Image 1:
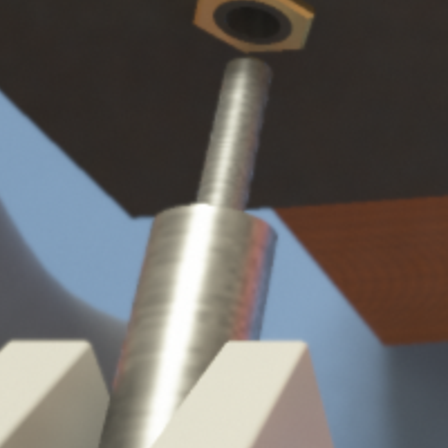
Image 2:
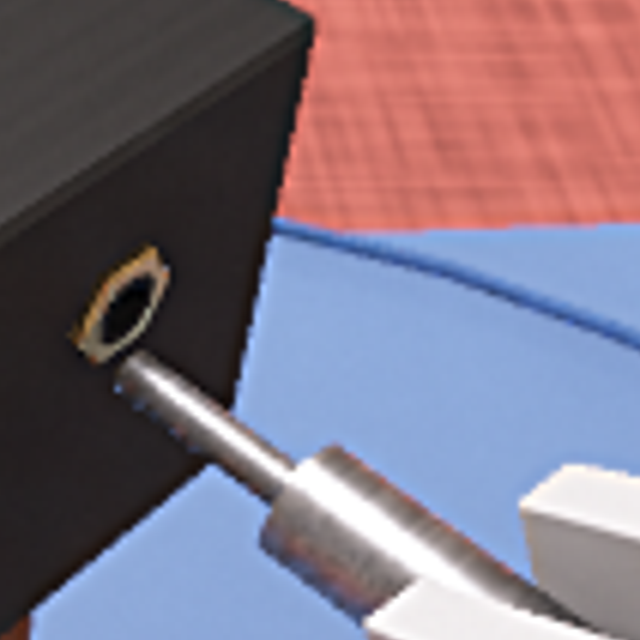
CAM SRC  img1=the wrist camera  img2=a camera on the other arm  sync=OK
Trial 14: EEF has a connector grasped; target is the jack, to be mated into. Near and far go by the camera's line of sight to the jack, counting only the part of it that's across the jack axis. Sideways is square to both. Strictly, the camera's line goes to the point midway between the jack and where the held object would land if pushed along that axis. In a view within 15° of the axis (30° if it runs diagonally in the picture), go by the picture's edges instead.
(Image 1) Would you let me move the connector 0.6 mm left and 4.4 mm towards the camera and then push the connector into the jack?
Yes. It's already straight, so go ahead.

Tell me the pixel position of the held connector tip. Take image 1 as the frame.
(250, 65)

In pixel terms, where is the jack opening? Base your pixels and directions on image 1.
(253, 22)

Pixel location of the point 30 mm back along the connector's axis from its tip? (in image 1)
(189, 360)

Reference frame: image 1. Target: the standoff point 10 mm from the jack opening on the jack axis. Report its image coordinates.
(233, 110)

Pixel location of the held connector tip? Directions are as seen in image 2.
(125, 367)

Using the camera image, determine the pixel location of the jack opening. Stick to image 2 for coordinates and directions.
(126, 309)

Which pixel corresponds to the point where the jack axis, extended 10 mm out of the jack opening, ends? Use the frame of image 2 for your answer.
(223, 377)

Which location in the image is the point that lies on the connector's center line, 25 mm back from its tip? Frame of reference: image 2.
(374, 552)

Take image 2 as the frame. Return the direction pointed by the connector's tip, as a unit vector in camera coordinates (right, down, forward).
[-0.71, -0.54, 0.46]

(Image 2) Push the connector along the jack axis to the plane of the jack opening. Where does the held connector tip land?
(108, 355)

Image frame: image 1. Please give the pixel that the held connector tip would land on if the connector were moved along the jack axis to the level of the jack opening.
(253, 49)

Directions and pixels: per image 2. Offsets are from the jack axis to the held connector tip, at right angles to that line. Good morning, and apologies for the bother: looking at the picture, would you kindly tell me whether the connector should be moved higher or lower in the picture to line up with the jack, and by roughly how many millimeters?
Higher, by 3.9 mm

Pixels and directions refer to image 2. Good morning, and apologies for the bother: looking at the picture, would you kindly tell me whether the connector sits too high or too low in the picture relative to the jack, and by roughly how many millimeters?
Too low, by 3.9 mm
